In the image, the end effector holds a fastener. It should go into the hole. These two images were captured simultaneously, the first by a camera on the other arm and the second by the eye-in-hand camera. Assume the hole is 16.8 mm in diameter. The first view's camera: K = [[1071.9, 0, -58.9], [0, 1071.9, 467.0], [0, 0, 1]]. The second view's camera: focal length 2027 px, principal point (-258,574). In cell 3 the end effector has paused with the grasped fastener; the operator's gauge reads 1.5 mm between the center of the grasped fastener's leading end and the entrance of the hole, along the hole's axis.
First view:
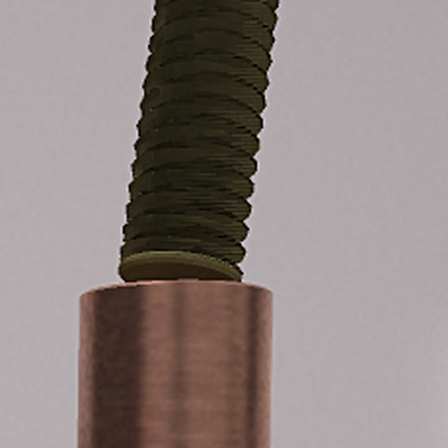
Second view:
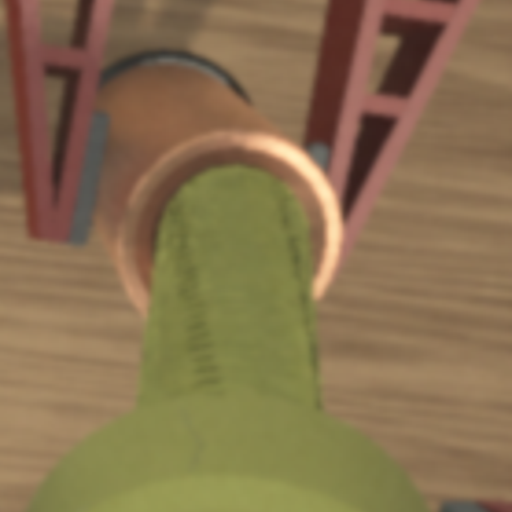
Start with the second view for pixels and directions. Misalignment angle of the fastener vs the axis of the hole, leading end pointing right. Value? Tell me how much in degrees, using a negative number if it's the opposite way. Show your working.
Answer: Leading end at (233,234)
50 mm back along its center line: (228,408)
If it were straight, that would be at (327,353)
The difference has a component of 91.9 px left
At about 11.85 px/mm, that's 91.9 / 11.85 = 7.8 mm
Its rear end leans asin(7.8 / 50) = 9° that way, so its leading end points right
Final answer: 9

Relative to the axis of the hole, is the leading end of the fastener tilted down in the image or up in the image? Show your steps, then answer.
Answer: Leading end at (233,234)
50 mm back along its center line: (228,408)
If it were straight, that would be at (327,353)
The difference has a component of 60.0 px down in the image
At about 11.28 px/mm, that's 60.0 / 11.28 = 5.3 mm
Its rear end leans asin(5.3 / 50) = 6° that way, so its leading end points up in the image
Final answer: Up

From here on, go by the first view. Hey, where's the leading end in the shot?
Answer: (178,281)

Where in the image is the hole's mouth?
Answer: (174,294)

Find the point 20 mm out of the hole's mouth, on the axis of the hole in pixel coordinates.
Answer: (177,136)

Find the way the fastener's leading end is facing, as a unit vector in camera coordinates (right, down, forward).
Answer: [-0.16, 0.98, -0.10]

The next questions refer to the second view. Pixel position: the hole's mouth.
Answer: (230,242)

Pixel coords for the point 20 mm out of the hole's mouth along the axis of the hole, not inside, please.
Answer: (262,283)

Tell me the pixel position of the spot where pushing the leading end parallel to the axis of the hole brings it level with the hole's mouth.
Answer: (231,232)

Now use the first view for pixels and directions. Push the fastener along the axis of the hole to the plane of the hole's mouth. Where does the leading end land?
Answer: (177,293)

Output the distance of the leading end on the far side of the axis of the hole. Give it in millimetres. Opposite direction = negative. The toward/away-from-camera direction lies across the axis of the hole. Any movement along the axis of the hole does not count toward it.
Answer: -1.1

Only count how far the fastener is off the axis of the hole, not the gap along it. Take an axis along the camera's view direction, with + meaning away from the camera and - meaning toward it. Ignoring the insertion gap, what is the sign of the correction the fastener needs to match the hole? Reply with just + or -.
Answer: +

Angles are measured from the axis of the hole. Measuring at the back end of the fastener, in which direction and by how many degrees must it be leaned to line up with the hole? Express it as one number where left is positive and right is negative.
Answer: +7°

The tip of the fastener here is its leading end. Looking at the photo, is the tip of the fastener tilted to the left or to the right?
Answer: To the left.

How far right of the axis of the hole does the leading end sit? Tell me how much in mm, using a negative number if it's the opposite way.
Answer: 0.4
